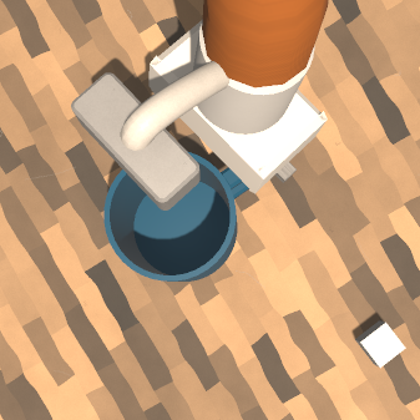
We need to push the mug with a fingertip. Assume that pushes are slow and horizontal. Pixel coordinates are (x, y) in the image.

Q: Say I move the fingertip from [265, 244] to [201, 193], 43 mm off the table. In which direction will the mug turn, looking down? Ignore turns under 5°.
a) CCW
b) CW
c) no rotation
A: a
